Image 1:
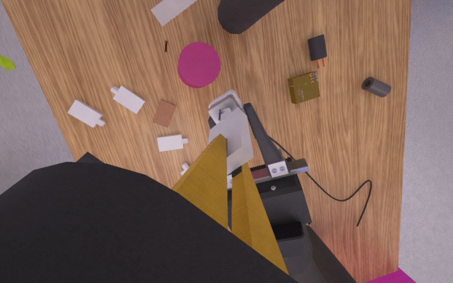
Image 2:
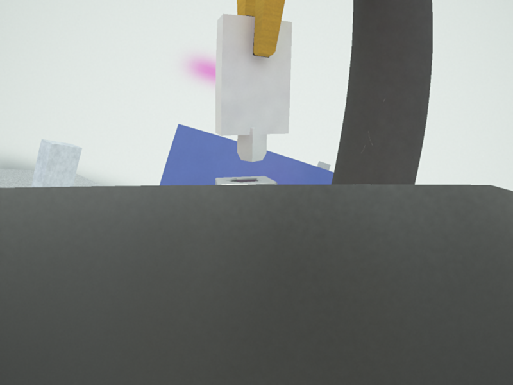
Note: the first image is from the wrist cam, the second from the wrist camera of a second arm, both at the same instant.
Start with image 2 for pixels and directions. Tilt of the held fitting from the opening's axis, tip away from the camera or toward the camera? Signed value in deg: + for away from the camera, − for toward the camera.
9

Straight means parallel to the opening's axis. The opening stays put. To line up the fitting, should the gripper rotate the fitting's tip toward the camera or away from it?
Rotate the tip 9° toward the camera.

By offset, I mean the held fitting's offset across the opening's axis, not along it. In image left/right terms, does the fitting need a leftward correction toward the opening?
Yes

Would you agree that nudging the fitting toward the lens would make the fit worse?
No

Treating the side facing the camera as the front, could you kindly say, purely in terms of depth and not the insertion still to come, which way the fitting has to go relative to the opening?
Toward the front

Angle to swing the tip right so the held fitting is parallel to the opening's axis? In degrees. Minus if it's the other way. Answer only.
1

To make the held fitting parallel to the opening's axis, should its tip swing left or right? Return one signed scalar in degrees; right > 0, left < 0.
1

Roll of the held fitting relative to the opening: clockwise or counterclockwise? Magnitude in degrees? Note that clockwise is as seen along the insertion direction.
counterclockwise, 10°
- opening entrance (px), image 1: [226, 115]
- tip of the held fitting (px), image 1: [227, 116]
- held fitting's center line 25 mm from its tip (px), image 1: [227, 132]
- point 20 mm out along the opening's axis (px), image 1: [223, 124]
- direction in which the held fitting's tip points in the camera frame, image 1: [0.01, -0.57, 0.82]
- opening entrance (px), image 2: [244, 179]
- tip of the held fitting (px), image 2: [251, 159]
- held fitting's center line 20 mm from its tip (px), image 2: [252, 114]
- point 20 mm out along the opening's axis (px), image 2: [243, 134]
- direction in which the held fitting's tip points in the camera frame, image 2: [-0.02, 0.95, 0.32]
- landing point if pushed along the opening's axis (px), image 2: [251, 179]
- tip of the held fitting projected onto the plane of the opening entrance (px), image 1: [228, 112]

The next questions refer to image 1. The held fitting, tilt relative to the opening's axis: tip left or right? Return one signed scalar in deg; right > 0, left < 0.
-6

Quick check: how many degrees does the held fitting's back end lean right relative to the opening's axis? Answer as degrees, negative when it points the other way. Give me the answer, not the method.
6
